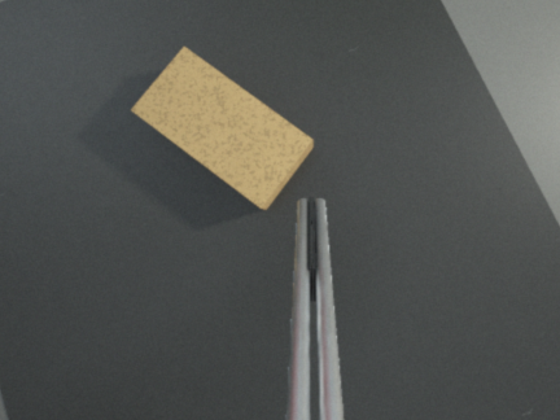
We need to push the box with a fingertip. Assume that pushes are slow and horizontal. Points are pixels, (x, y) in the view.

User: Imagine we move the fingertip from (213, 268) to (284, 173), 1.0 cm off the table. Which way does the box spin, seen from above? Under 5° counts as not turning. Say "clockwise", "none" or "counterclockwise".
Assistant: counterclockwise
